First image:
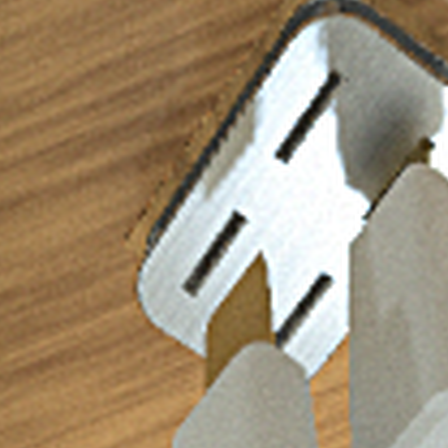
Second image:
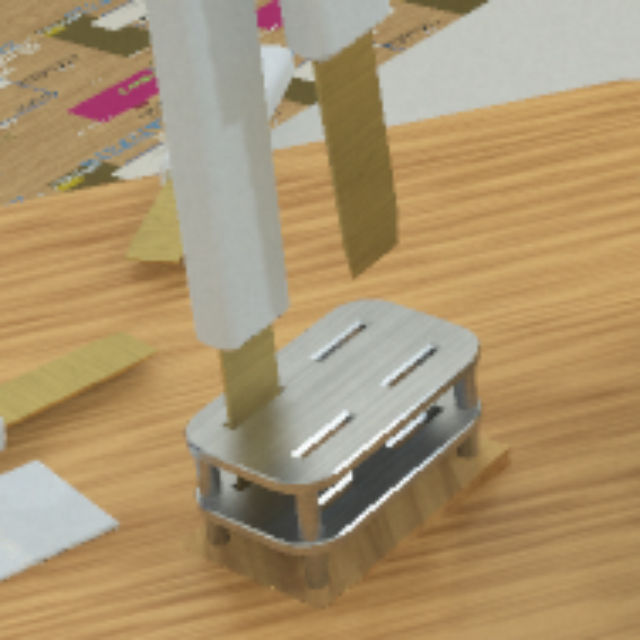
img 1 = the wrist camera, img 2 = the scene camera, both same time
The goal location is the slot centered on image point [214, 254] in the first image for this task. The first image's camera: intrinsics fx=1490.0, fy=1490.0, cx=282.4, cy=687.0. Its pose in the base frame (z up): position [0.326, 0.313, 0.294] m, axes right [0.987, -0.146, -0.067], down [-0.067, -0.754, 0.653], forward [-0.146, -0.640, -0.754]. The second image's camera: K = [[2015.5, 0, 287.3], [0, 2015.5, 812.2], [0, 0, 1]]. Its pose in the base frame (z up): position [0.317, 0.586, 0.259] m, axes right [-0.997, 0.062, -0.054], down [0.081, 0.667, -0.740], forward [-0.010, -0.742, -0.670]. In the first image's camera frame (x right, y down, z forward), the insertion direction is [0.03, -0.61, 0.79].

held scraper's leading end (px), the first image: [235, 285]
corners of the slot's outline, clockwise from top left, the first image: [235, 214], [244, 220], [193, 292], [185, 287]
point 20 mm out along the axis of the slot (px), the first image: [207, 298]
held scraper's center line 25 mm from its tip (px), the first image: [237, 344]
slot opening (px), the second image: [411, 365]
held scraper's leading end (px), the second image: [375, 260]
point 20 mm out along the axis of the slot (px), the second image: [405, 283]
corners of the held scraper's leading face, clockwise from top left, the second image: [352, 278], [396, 243], [398, 243], [354, 279]
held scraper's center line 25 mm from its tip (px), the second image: [358, 149]
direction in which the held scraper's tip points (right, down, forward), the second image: [0.17, 0.67, 0.73]
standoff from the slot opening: 2.91 cm
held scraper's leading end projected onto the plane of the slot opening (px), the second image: [385, 382]
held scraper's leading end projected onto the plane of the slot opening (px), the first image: [243, 221]

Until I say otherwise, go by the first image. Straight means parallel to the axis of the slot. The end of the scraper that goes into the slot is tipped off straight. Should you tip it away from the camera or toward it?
toward

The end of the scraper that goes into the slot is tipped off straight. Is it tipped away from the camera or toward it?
away

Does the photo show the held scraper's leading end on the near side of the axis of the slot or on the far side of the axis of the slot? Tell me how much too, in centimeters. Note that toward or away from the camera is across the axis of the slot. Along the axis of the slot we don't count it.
0.69 cm to the near side

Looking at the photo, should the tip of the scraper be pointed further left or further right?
It should be pointed further right.

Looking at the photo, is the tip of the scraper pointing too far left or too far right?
It's pointing too far left.

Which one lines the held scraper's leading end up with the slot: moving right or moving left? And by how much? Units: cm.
0.43 cm left

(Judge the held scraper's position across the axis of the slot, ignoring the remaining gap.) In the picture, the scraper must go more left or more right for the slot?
More left
